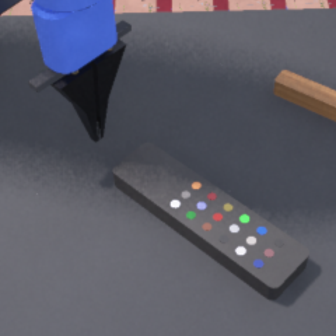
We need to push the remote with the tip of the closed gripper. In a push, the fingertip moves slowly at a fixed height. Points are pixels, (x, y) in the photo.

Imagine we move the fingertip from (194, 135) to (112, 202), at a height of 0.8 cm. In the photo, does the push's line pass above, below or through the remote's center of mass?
Above it

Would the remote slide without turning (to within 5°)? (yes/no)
no
